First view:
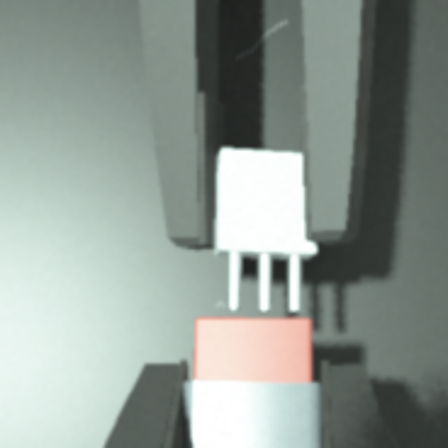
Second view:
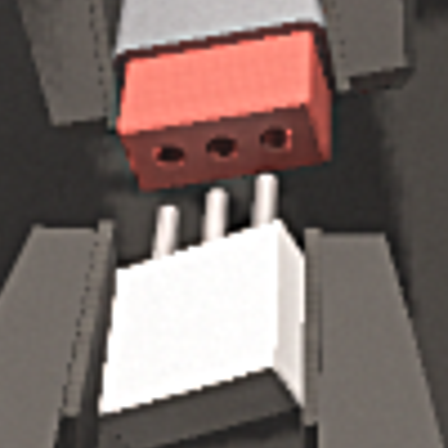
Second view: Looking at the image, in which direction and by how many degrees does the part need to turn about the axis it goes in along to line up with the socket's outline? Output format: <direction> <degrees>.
clockwise 12
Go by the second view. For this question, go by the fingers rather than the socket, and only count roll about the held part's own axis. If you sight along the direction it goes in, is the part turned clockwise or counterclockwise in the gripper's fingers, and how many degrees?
Counterclockwise, 26 degrees
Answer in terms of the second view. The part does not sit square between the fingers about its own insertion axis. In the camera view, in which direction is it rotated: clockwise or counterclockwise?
Counterclockwise
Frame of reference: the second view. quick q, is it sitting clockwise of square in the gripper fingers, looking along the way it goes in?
no
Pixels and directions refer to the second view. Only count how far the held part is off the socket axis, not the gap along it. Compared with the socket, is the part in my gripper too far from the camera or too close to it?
It's too far from the camera.
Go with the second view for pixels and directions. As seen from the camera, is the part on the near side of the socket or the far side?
far
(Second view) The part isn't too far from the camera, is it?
Yes, it is.
